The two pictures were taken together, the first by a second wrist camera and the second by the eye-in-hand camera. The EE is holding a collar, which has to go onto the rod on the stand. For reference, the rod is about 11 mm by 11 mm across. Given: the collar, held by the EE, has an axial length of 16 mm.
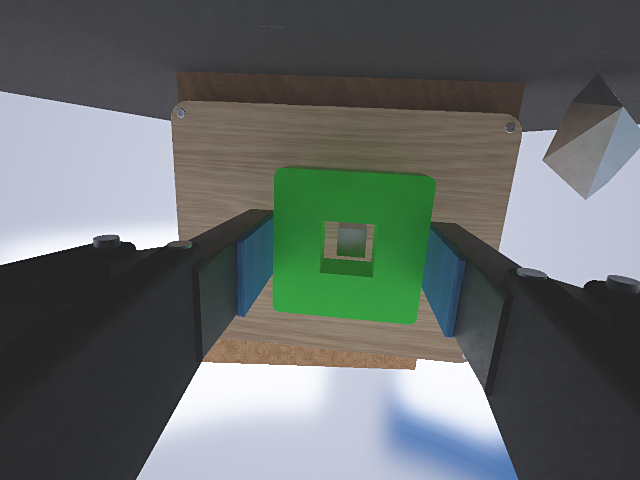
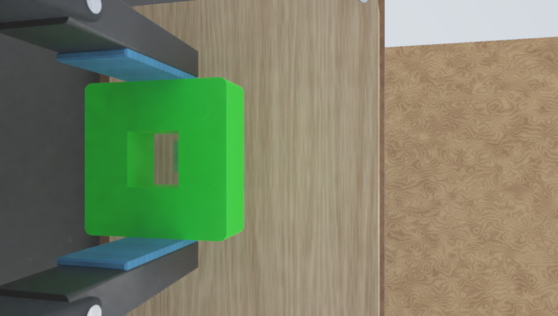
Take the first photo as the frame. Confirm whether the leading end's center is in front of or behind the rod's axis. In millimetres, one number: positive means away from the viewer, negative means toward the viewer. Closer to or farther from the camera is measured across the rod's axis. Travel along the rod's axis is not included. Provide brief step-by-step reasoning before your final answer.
The first photo: leading end at (348, 236), rod at (351, 243)
The second photo: leading end at (177, 159), rod at (187, 156)
Let g be the gap along the axis, d the offset away from the first photo's camera, and s the offset to the right in the first photo
s ≈ -1.1 mm
In the first photo it looks -2.3 mm out along the axis: 0.27 g + 0.96 d + 0.02 s = -2.3
In the second photo it looks 3.7 mm out along the axis: 0.44 g - 0.9 d + 0.03 s = 3.7
Solving: g = 2.3 mm, d = -3.0 mm
Answer: -3.0
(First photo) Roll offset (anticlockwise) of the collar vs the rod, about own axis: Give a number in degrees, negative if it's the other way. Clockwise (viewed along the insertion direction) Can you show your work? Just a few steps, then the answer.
Across its leading end, its midline runs from (283, 231) to (417, 242)
Matched to the rod, that would run from (283, 231) to (417, 242)
So it's rolled about 0°
Answer: 0
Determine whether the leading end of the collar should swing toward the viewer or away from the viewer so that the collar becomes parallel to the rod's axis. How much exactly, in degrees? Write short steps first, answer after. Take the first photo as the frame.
Leading end at (348, 236)
10 mm back along its center line: (348, 244)
If it were straight, that would be at (348, 244)
The difference has a component of 0.0 px toward the viewer
At about 2.79 px/mm, that's 0.0 / 2.79 = 0.0 mm
Its rear end leans asin(0.0 / 10) = 0° that way
Answer: 0°
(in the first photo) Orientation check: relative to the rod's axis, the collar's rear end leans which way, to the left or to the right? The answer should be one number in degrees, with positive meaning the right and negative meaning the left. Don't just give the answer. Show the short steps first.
Leading end at (348, 236)
10 mm back along its center line: (348, 244)
If it were straight, that would be at (348, 244)
The difference has a component of 0.0 px to the right
At about 2.91 px/mm, that's 0.0 / 2.91 = 0.0 mm
Its rear end leans asin(0.0 / 10) = 0° that way
Answer: 0
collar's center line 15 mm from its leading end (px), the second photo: (154, 159)
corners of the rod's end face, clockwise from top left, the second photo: (173, 140), (202, 140), (202, 171), (173, 171)
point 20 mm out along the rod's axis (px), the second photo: (158, 155)
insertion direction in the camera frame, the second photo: [0.25, 0.00, 0.97]
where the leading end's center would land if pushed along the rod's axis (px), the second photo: (180, 159)
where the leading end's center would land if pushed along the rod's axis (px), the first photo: (349, 235)
